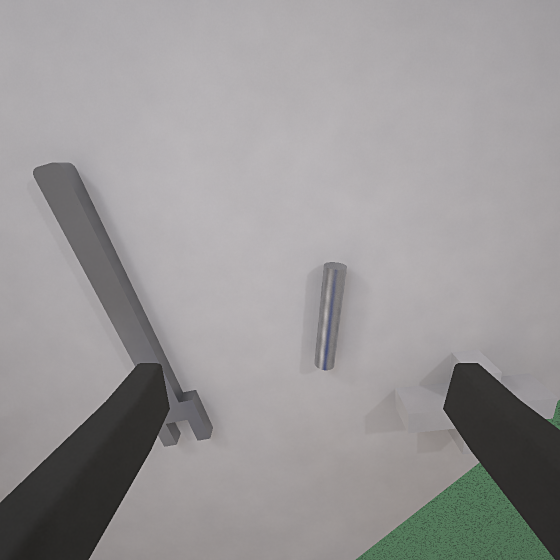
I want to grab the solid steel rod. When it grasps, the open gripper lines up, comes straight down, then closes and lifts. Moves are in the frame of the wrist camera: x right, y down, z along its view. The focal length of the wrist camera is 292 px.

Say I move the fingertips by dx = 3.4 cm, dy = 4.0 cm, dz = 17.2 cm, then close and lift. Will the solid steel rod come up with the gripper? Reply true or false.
true
